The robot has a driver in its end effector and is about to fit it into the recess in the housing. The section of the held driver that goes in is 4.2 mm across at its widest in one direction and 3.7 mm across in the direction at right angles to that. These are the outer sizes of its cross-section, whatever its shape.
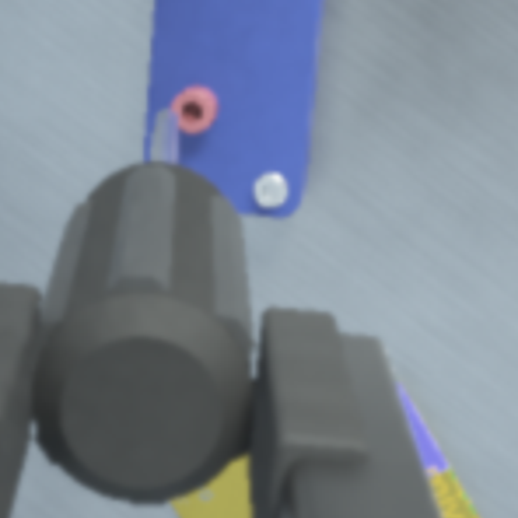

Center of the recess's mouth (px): [192, 112]
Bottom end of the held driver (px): [167, 119]
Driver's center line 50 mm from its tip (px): [160, 190]
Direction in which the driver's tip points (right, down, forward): [0.05, -0.24, 0.97]
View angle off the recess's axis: 14.6°
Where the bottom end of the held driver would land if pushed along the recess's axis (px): [184, 103]

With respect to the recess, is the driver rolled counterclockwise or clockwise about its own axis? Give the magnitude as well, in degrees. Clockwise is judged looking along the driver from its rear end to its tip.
Hard to tell from this view: probably between 32.0° clockwise and 4.0° counterclockwise. I'd look again from closer, or from another side.

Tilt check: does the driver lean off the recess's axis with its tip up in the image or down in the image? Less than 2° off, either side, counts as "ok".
ok

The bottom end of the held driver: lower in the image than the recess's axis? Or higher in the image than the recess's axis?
Higher

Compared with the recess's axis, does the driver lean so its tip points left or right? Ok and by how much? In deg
Left, 10.4°
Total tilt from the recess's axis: 10.4°
